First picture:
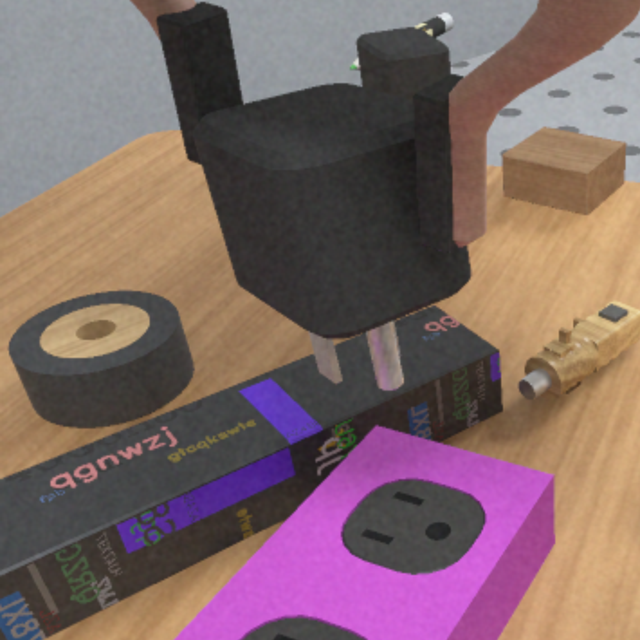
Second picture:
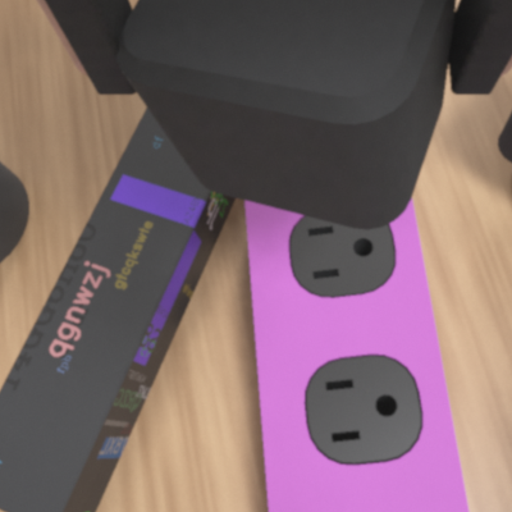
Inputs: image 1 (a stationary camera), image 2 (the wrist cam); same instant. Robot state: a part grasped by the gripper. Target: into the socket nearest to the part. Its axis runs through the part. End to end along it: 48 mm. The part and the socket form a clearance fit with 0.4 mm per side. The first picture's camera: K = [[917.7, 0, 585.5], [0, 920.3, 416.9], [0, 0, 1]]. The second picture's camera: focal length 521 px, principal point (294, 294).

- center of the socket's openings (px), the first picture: (414, 523)
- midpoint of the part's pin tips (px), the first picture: (374, 374)
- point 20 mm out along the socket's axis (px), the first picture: (403, 451)
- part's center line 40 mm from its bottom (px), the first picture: (327, 164)
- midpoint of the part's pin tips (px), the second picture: (329, 188)
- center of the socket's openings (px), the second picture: (341, 249)
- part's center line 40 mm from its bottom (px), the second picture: (292, 35)
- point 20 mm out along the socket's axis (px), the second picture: (342, 219)
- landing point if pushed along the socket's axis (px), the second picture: (332, 256)
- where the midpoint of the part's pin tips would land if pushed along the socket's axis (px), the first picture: (398, 525)

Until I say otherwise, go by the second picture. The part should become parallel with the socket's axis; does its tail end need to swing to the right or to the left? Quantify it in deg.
right, 6°

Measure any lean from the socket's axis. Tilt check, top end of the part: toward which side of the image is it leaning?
Left

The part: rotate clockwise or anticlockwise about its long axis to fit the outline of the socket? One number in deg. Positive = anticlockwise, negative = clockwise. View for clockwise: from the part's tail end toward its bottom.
26

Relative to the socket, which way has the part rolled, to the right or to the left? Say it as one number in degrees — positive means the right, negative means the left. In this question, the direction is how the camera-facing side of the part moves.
-26

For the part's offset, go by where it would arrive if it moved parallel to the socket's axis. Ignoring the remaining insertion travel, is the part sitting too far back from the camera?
No.

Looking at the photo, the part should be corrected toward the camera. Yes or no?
No
